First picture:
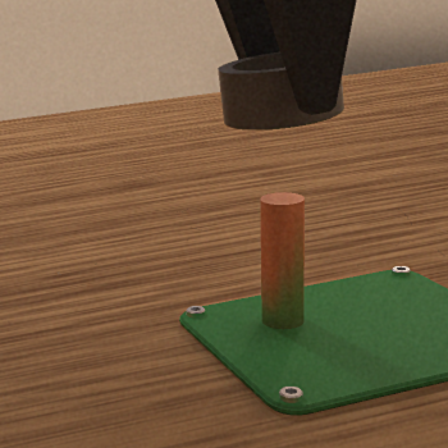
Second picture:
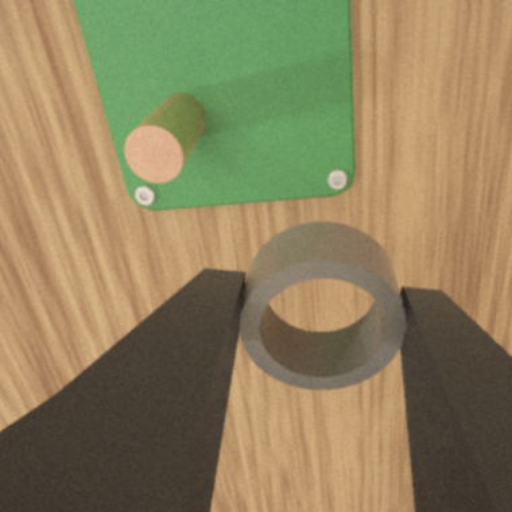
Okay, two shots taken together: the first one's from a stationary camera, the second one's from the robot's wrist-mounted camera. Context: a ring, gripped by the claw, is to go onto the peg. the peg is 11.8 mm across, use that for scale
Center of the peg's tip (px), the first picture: (282, 198)
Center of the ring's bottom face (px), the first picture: (283, 115)
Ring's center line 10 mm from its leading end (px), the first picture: (279, 71)
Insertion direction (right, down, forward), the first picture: [0.08, 0.95, 0.31]
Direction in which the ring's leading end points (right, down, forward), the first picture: [0.16, 0.94, 0.30]
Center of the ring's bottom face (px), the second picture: (321, 287)
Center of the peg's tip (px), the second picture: (154, 155)
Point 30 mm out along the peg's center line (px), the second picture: (113, 207)
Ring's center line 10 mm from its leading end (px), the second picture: (322, 322)
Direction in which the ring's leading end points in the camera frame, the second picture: [-0.02, -0.62, 0.79]
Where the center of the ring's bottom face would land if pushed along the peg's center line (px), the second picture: (314, 221)
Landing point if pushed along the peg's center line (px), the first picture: (283, 243)
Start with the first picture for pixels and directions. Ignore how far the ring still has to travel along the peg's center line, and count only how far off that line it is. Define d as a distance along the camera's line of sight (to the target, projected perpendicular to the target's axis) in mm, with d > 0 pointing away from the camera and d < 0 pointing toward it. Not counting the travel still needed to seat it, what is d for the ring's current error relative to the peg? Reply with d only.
-36.9
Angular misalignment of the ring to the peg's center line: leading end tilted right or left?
Right
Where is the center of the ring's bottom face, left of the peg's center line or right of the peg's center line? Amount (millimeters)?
Right, 0.3 mm
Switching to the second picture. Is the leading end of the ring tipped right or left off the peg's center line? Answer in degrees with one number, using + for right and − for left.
0
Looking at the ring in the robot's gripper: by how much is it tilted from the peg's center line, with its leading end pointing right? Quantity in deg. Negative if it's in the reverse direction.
0
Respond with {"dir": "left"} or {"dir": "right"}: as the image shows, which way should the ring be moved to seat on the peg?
{"dir": "left"}
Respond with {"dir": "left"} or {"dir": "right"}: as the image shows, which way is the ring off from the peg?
{"dir": "right"}
